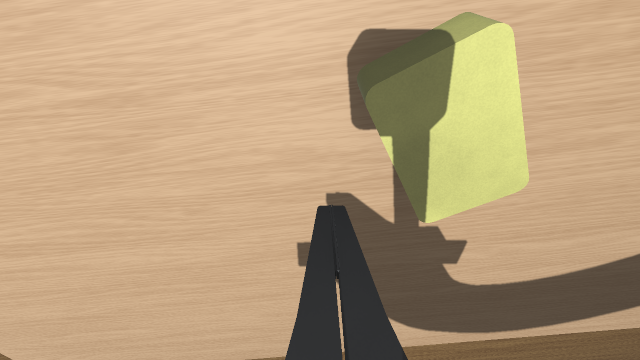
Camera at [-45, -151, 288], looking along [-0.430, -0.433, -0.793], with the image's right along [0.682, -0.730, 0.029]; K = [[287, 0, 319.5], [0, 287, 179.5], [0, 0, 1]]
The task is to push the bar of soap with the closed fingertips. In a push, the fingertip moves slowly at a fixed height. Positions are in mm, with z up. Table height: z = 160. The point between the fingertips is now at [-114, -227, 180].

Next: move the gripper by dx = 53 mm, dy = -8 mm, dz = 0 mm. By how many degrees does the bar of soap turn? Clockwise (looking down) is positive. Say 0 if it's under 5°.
0

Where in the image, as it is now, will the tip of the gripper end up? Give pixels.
[426, 152]

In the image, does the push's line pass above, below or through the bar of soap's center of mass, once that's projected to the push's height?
Through it
